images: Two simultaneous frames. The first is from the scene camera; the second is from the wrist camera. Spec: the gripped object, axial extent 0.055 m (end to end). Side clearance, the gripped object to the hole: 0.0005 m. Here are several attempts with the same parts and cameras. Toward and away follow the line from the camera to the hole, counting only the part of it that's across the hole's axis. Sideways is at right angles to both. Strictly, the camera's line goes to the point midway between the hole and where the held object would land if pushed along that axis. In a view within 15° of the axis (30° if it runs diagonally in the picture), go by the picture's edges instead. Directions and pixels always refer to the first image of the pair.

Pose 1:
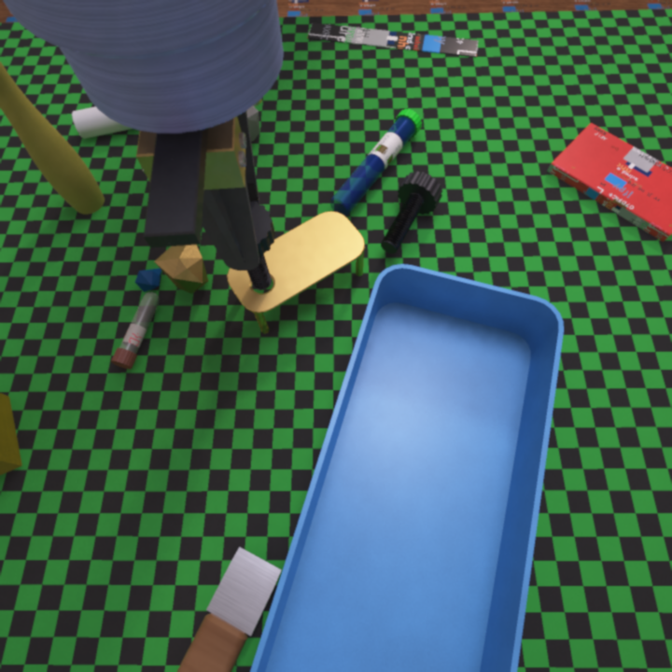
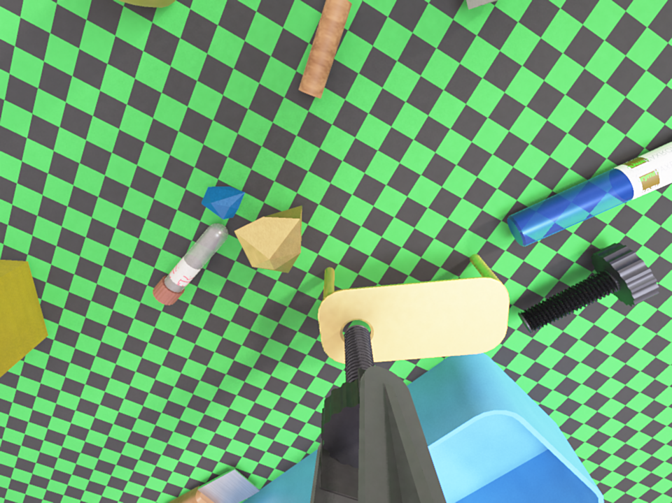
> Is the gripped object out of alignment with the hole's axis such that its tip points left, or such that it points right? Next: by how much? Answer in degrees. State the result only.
0°
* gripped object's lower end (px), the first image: (261, 281)
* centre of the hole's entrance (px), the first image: (262, 283)
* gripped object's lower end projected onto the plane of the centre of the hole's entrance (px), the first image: (262, 283)

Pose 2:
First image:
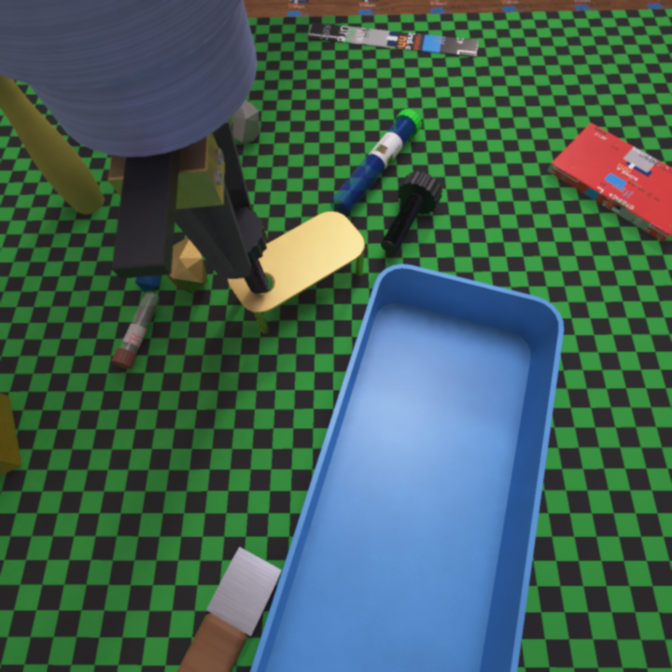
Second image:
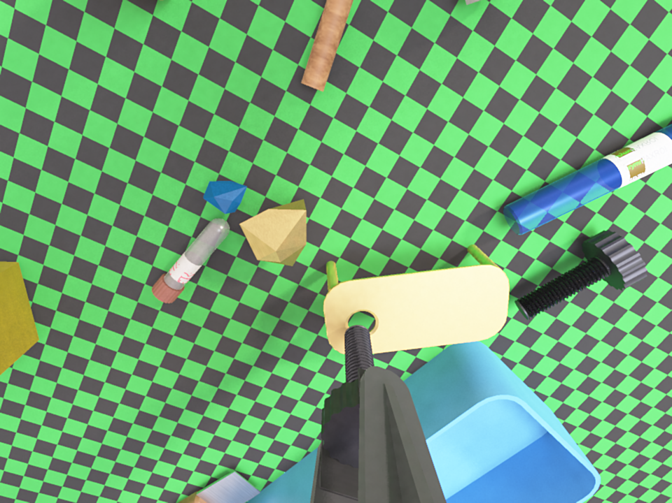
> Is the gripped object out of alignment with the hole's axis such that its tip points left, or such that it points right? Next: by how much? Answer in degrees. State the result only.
right, 3°
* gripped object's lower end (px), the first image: (258, 285)
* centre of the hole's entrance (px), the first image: (262, 283)
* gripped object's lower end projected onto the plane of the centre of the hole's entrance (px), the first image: (260, 289)

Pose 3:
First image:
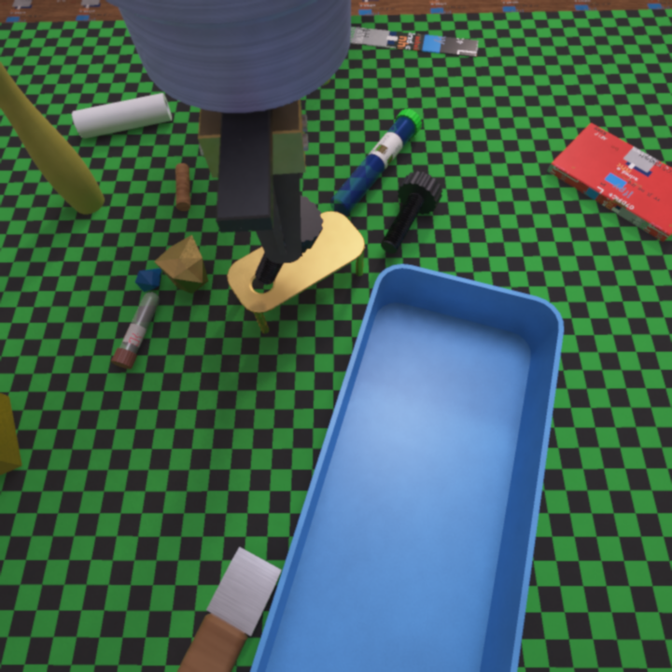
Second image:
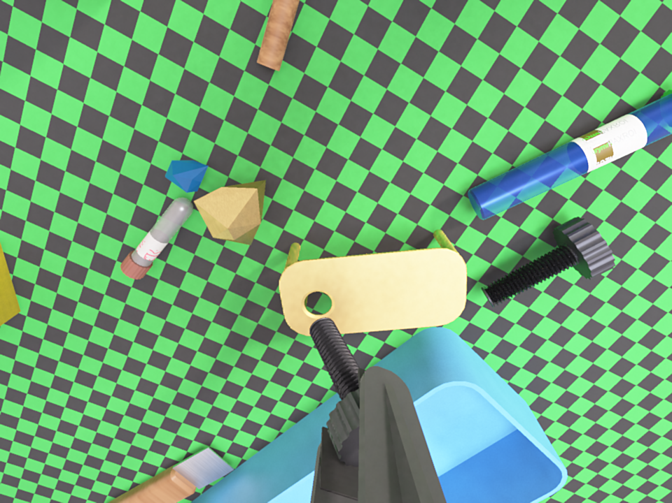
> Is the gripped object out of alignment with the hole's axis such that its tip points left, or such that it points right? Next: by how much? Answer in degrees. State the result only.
left, 23°
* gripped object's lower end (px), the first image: (264, 276)
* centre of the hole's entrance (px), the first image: (262, 283)
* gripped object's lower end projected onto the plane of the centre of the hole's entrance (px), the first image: (268, 287)

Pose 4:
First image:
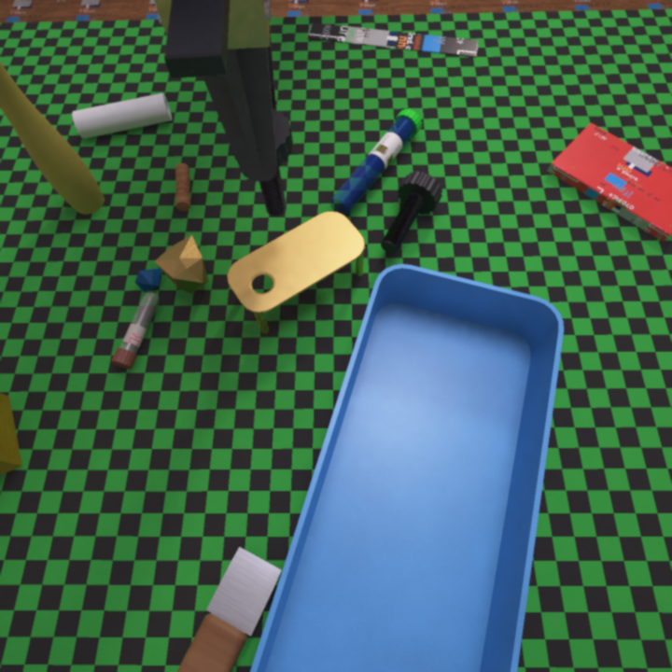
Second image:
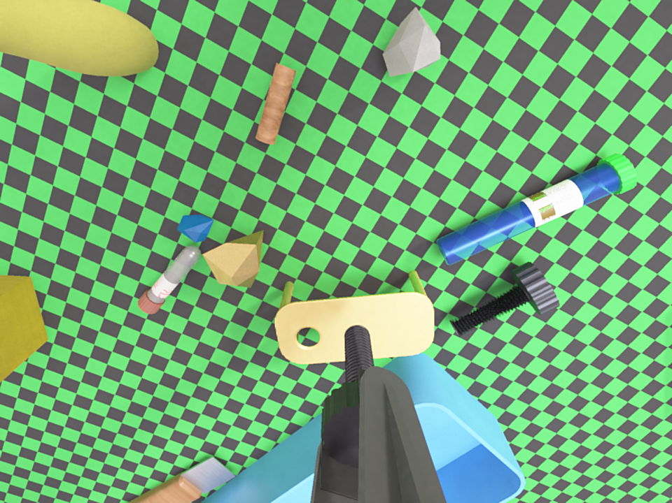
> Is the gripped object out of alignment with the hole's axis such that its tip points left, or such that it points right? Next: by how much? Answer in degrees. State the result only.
0°
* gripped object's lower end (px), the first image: (276, 208)
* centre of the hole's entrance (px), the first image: (262, 283)
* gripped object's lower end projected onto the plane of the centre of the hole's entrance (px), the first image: (283, 238)

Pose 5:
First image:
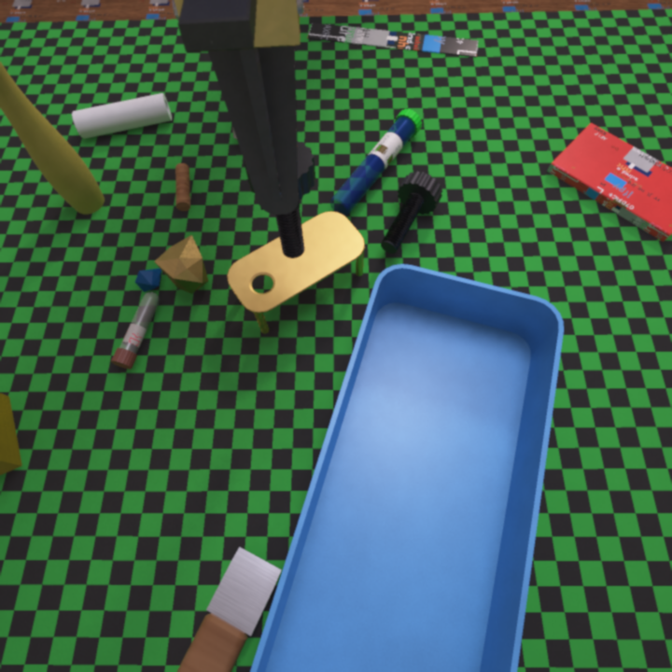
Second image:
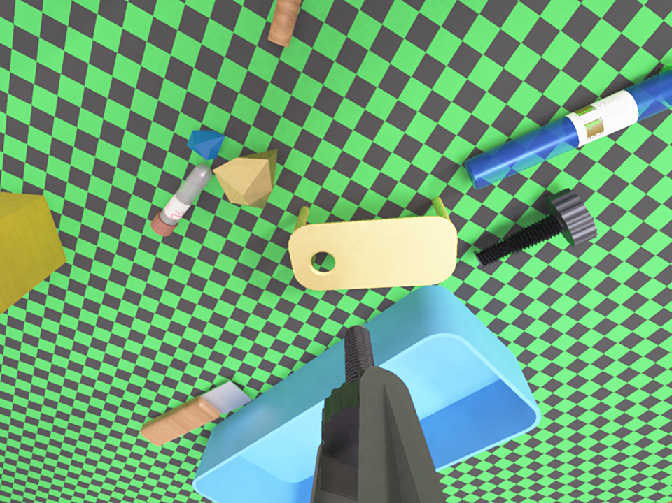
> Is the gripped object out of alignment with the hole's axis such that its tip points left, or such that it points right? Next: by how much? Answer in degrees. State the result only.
left, 2°
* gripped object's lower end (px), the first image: (293, 250)
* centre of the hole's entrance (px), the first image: (262, 283)
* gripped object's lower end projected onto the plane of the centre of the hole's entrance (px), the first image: (300, 287)

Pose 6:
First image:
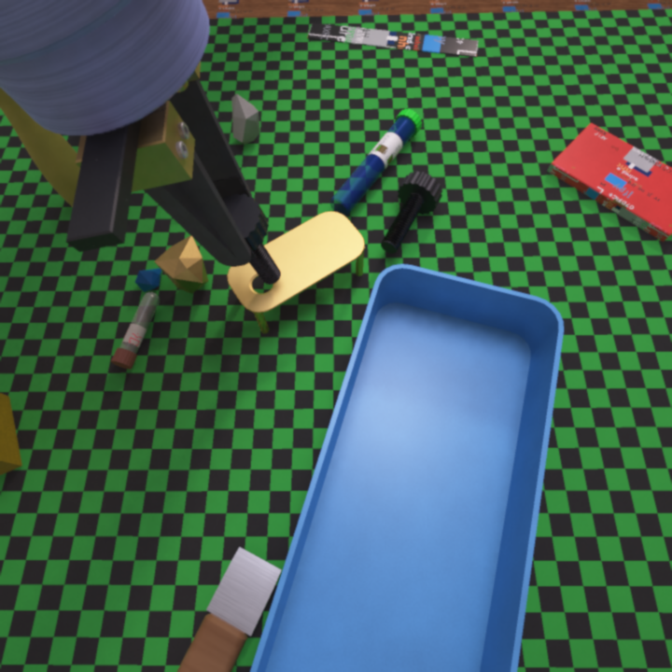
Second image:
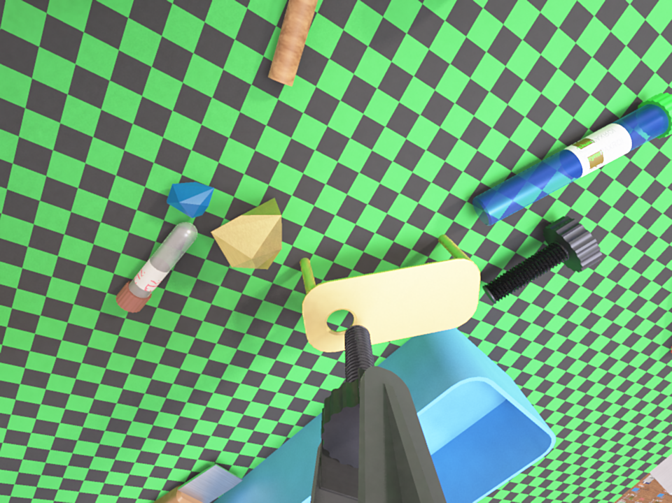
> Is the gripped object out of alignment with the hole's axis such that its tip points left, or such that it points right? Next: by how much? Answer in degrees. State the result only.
right, 11°
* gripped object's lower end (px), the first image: (271, 275)
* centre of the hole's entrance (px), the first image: (262, 283)
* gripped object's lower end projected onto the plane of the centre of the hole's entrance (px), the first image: (273, 282)
